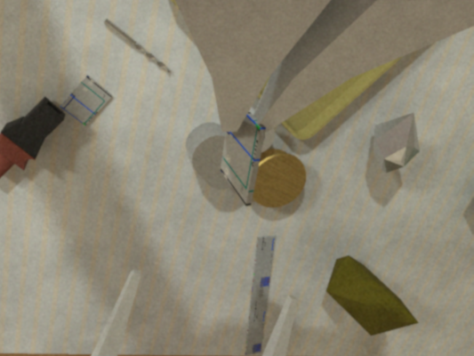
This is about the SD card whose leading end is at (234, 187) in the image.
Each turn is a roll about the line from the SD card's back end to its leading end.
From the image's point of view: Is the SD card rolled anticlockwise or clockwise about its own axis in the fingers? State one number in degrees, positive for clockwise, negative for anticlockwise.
-18.7
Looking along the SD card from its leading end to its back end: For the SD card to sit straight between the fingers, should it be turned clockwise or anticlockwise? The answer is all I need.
anticlockwise
